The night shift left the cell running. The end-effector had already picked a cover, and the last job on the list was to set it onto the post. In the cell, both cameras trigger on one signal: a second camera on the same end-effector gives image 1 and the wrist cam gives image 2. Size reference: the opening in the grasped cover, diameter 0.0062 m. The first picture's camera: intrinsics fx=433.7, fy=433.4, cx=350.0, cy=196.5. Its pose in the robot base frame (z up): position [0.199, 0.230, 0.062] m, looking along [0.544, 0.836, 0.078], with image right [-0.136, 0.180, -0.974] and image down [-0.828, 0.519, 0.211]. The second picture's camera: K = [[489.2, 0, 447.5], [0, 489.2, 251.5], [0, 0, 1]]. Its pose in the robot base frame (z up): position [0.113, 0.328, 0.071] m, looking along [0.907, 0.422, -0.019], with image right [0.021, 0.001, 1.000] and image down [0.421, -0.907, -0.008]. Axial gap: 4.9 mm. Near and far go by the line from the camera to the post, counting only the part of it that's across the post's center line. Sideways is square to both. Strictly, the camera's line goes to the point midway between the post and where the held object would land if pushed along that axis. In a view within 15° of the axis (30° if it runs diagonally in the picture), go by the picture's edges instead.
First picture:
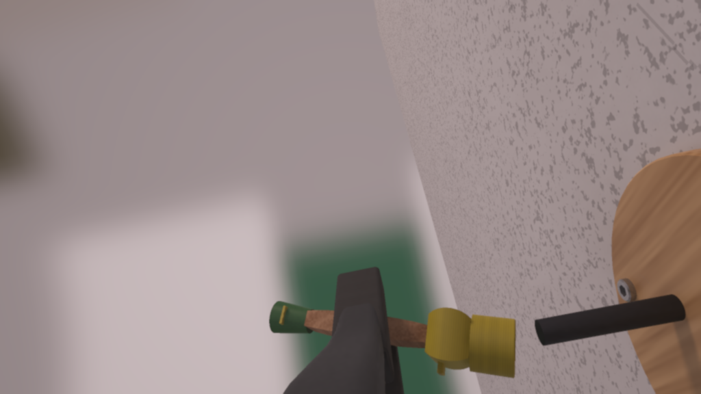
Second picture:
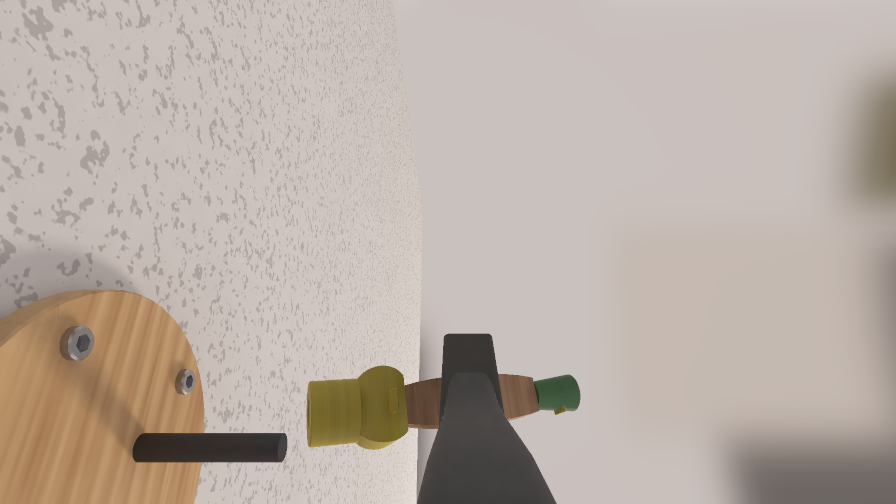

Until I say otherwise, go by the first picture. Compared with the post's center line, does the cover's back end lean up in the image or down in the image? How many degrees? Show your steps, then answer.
Leading end at (515, 348)
50 mm back along its center line: (321, 322)
If it were straight, that would be at (310, 385)
The difference has a component of 61.7 px up in the image
At about 4.05 px/mm, that's 61.7 / 4.05 = 15.2 mm
Its back end leans asin(15.2 / 50) = 18° that way, so its leading end points down in the image
Final answer: 18 deg up
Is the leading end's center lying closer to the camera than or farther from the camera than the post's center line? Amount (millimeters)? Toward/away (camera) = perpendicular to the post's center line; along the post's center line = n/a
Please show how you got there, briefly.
The first picture: leading end at (515, 348), post at (539, 332)
The second picture: leading end at (308, 413), post at (282, 447)
Let g be the gap along the axis, d the offset away from the first picture's camera, and s the offset downward in the first picture
s ≈ 2.3 mm
In the first picture it looks 6.3 mm out along the axis: 0.97 g + 0.25 d = 6.3
In the second picture it looks -6.6 mm across the axis (down is positive): -0.97 d - 0.25 s = -6.6
Solving: g = 4.9 mm, d = 6.2 mm
Final answer: 6.2 mm farther
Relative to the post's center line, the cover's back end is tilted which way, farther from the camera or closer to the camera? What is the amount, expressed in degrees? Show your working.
If it were straight, the cover would be seen about 79° from end-on
It's seen about 90° from end-on
Its back end leans 90 - 79 = 11° farther from the camera, so its leading end points closer to the camera
Final answer: 11 deg farther
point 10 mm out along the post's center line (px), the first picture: (494, 340)
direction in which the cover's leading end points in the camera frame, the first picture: [0.94, 0.02, -0.35]
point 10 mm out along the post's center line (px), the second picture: (330, 447)
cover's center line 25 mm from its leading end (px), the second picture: (422, 404)
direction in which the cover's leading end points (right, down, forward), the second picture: [-0.94, -0.03, -0.34]
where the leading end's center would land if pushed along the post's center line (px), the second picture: (285, 413)
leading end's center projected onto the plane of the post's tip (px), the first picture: (536, 344)
